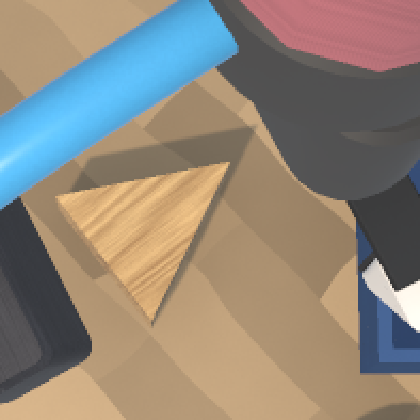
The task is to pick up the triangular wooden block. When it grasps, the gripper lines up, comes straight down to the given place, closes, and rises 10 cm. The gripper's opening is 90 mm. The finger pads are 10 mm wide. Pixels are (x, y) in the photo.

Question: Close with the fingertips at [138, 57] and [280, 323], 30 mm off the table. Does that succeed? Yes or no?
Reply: No
